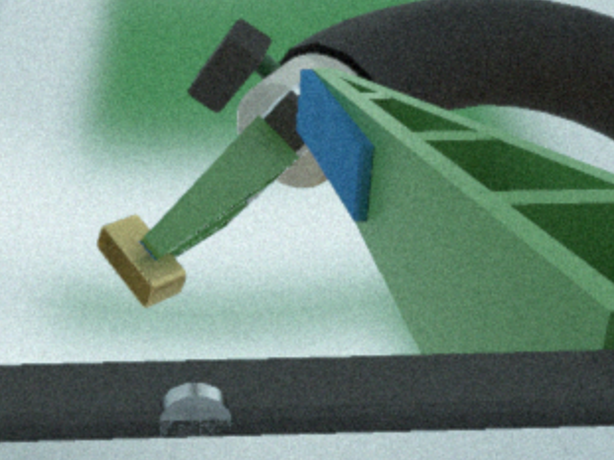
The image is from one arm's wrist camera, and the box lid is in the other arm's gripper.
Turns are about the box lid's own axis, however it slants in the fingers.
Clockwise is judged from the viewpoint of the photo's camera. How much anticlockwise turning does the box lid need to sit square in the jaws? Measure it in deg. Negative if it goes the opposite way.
-18
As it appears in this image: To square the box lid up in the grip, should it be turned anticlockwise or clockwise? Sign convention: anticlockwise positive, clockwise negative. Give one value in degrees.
-18
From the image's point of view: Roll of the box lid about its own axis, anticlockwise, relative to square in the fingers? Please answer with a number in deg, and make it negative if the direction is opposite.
18
